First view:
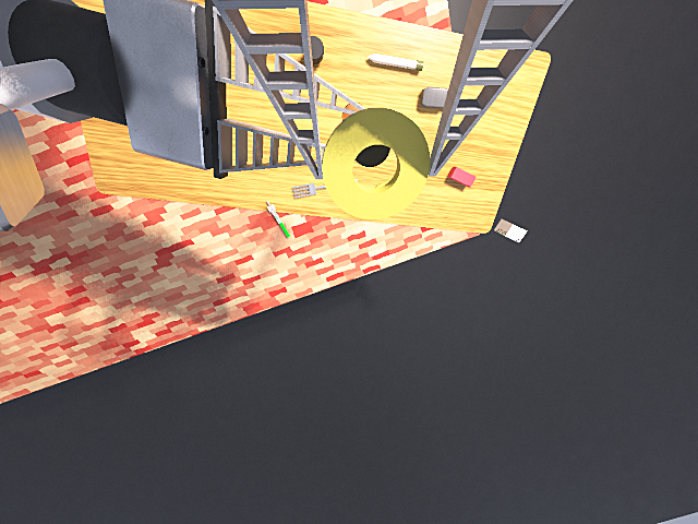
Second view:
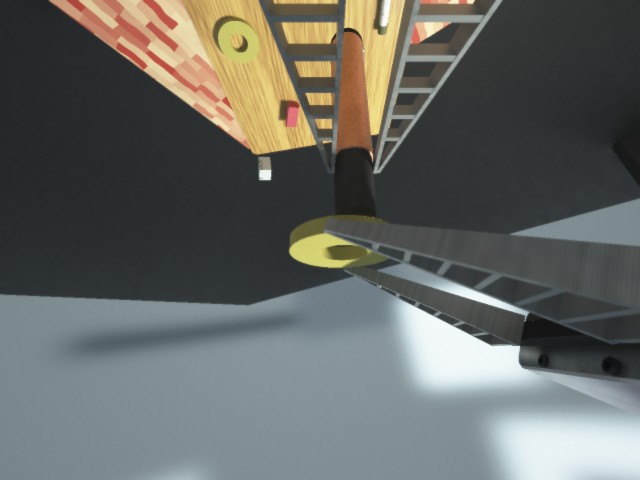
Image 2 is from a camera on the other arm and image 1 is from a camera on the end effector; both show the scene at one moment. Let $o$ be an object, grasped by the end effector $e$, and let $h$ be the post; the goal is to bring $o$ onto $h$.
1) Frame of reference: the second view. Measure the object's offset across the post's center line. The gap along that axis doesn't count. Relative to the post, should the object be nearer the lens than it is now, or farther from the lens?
Nearer
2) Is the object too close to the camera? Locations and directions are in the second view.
No.
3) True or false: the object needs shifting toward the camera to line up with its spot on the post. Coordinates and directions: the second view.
True
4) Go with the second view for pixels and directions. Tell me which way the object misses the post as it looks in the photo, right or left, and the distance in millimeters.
Left, 6.7 millimeters
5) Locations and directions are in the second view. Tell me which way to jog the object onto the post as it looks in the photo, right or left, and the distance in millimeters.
Right, 6.7 millimeters
